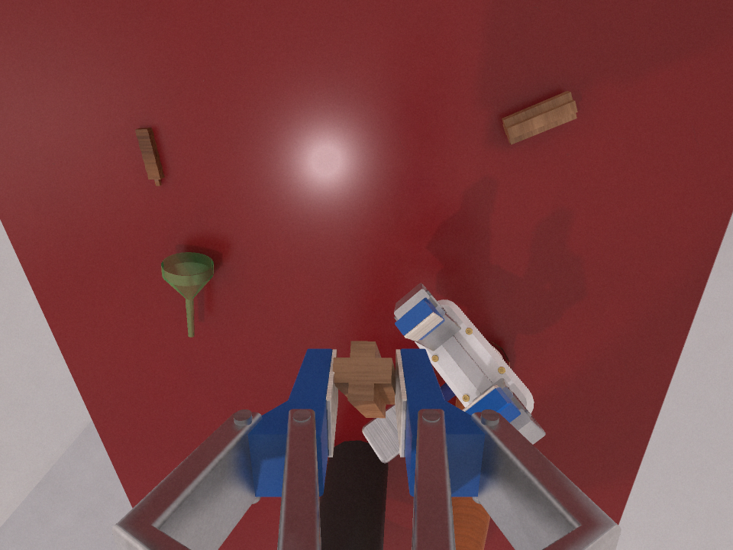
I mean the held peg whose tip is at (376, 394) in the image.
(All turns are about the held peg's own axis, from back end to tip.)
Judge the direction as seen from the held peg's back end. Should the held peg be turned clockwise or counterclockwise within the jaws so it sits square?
counterclockwise

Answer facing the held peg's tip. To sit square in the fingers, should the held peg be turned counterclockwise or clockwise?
clockwise

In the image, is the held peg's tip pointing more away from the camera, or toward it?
away
